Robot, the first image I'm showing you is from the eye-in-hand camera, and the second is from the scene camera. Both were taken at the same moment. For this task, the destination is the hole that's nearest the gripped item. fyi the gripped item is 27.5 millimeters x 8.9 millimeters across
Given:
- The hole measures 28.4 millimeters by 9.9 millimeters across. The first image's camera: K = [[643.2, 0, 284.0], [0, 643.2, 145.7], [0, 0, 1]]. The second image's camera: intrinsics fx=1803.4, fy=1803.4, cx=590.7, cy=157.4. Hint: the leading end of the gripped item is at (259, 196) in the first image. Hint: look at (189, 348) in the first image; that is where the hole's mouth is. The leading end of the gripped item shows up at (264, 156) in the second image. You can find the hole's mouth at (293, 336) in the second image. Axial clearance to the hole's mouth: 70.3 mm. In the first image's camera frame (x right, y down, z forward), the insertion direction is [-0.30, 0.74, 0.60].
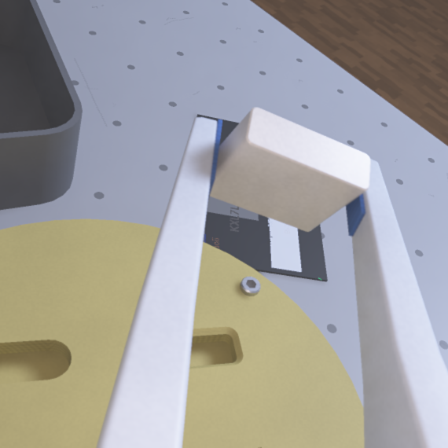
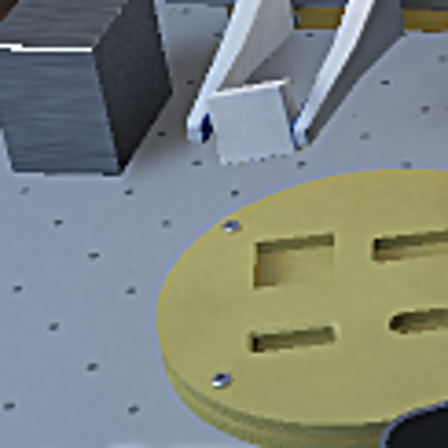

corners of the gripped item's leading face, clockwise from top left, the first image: (206, 157), (314, 199), (310, 234), (198, 192)
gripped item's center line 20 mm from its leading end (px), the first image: (304, 155)
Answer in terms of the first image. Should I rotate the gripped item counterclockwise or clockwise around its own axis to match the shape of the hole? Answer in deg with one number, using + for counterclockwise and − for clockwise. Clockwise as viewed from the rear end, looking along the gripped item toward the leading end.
16
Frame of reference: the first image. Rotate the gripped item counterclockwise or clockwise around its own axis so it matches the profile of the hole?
counterclockwise
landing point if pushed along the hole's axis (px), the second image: (294, 325)
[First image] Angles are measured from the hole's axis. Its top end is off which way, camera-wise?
Toward the camera.
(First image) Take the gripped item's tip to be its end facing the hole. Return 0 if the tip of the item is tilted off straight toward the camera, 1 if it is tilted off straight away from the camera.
1
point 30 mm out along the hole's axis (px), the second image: (280, 266)
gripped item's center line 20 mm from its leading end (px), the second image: (249, 97)
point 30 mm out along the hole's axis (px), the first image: (213, 285)
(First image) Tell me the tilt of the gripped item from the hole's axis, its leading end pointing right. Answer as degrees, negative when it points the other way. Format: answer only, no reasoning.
-15
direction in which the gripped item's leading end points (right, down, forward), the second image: [0.21, 0.95, 0.23]
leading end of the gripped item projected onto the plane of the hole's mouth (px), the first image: (192, 367)
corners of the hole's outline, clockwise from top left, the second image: (252, 332), (334, 322), (334, 340), (251, 350)
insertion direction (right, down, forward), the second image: [0.05, 0.84, 0.54]
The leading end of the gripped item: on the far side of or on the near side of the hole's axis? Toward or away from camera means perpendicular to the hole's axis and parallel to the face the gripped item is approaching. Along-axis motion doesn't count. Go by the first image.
near side
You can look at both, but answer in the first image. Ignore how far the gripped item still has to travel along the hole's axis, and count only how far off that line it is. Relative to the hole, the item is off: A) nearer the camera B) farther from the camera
A
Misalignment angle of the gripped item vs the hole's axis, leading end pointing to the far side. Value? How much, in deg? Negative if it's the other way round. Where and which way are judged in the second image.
-21
